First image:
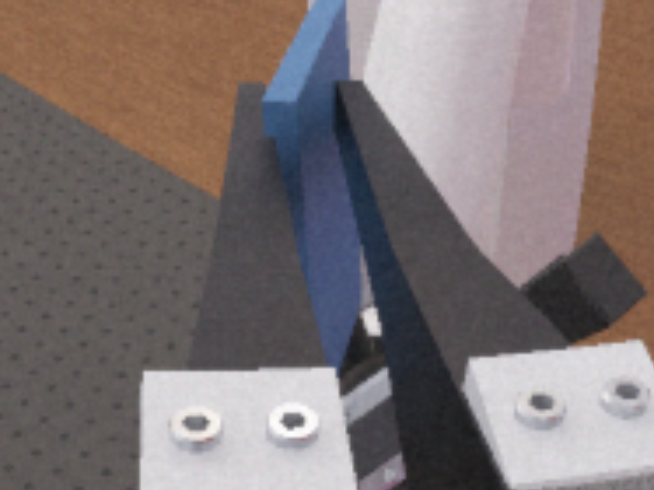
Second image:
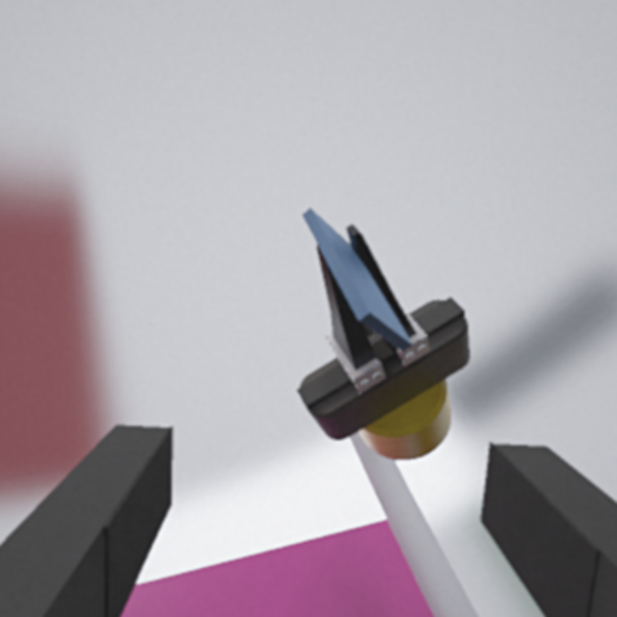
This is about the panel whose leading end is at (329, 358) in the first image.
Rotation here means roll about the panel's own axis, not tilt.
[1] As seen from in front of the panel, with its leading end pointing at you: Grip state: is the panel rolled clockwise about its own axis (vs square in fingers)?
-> no
